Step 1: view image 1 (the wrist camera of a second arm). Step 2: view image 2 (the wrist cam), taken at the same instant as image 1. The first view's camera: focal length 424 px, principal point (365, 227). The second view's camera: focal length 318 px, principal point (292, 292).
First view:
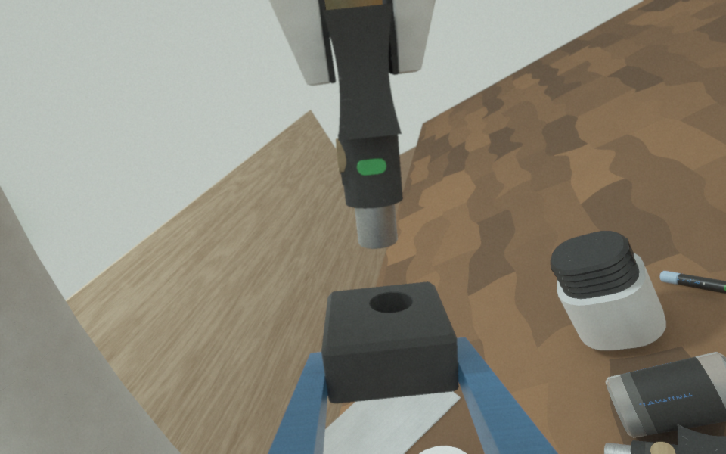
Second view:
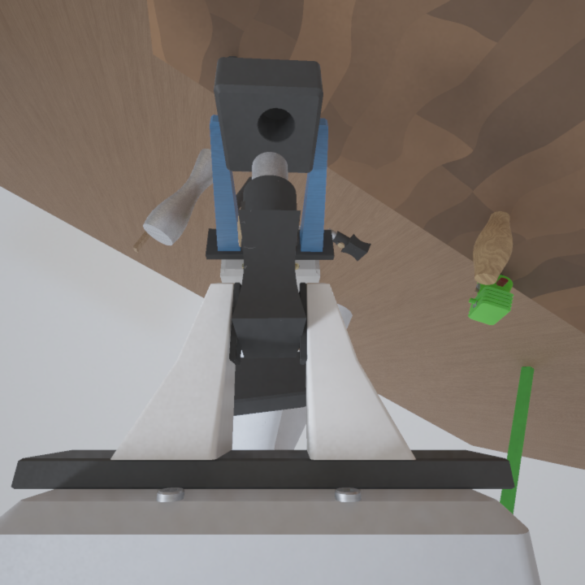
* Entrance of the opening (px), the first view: (391, 301)
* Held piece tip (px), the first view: (378, 242)
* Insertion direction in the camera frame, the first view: [0.10, 0.95, 0.31]
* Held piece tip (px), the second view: (270, 165)
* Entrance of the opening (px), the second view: (276, 126)
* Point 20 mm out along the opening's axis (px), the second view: (276, 161)
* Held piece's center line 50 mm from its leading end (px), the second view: (269, 284)
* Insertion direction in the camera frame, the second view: [-0.03, -0.90, 0.44]
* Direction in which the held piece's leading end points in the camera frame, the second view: [-0.03, -0.90, 0.44]
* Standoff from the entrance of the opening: 23 mm
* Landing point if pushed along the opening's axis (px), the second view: (270, 125)
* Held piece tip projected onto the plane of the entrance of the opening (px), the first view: (383, 302)
